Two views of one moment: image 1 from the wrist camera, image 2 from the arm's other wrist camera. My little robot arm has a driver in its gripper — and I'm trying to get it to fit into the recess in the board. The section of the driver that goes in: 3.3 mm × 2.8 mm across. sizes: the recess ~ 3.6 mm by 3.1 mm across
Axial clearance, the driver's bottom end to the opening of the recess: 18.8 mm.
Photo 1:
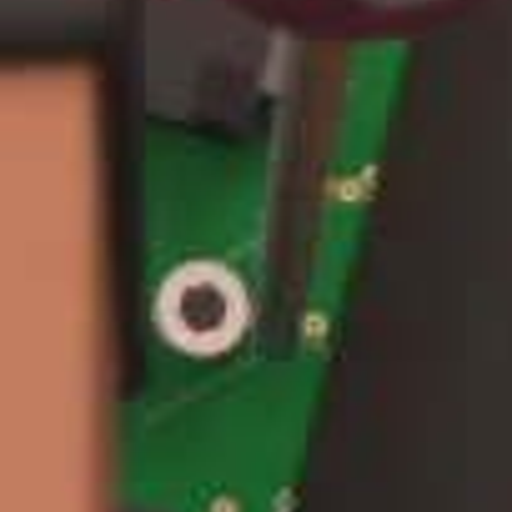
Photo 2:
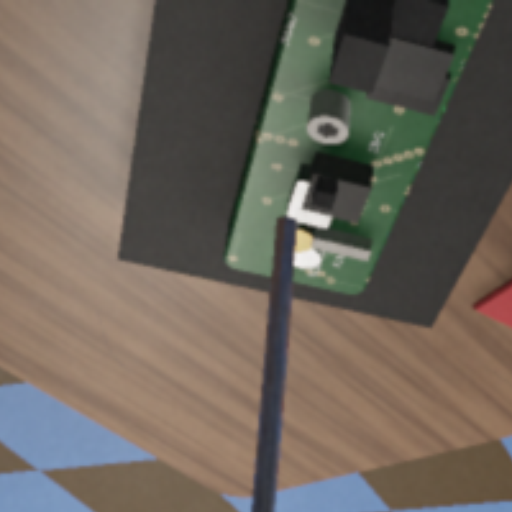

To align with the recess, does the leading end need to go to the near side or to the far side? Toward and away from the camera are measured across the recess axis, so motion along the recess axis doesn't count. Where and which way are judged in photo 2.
far side
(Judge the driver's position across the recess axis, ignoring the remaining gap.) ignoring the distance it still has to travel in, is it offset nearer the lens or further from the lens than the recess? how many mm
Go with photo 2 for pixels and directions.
nearer the lens, 3.1 mm
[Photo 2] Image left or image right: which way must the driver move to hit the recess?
Image right
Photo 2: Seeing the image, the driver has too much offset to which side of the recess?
The left
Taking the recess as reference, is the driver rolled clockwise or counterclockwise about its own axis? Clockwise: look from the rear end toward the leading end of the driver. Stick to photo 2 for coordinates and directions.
counterclockwise
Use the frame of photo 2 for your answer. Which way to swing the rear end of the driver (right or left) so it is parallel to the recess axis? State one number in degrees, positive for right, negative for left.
-1.8
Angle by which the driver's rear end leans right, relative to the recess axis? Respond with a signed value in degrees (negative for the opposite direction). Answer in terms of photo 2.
1.8
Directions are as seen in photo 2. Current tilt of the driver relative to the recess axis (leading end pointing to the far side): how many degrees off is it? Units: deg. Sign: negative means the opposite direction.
-7.7
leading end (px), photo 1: x=273, y=339
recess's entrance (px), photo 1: x=202, y=307
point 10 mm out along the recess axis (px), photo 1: x=207, y=291
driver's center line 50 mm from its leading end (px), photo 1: x=309, y=98
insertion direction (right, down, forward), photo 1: [0.04, 0.34, 0.94]
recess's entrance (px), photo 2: x=327, y=130
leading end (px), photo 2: x=287, y=220
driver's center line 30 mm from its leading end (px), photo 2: x=270, y=420
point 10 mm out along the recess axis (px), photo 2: x=321, y=186
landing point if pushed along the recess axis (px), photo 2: x=300, y=111
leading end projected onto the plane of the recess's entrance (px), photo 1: x=259, y=366
